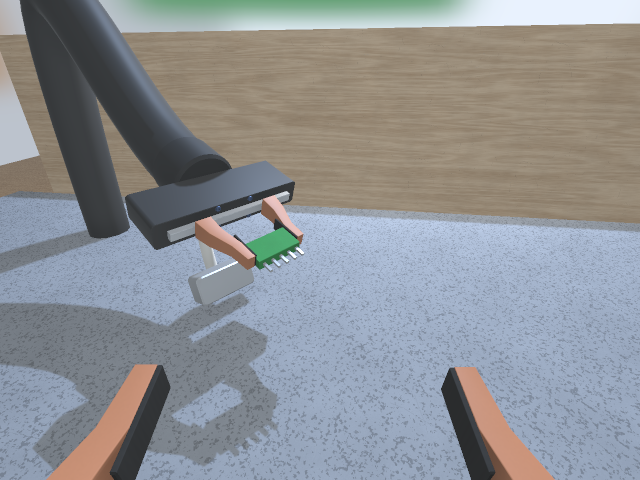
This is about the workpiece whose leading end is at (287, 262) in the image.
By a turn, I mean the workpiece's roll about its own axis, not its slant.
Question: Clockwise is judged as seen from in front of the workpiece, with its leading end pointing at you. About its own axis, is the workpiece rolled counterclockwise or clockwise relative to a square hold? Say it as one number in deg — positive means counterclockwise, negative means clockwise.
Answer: 6.1
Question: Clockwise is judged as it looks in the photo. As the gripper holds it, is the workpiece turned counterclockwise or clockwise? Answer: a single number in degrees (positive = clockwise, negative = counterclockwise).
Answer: -6.1
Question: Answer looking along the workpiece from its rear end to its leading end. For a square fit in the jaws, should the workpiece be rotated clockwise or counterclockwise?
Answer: Counterclockwise
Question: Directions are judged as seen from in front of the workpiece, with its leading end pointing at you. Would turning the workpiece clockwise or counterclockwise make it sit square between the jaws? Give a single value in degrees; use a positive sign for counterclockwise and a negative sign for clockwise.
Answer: -6.1
